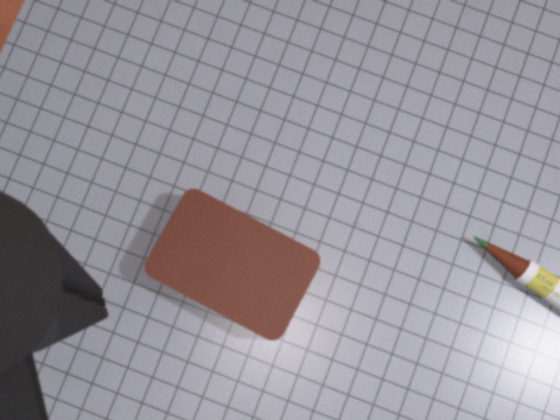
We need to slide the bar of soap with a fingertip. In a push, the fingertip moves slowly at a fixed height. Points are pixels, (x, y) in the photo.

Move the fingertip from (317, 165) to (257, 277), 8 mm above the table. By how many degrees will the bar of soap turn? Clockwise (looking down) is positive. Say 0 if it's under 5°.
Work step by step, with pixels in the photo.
In the photo, it goes mostly down.
The center of mass is at (234, 266).
The push's line passes right of the center of mass.
Pushing down, right of the center of mass, turns it clockwise.
Answer: 33
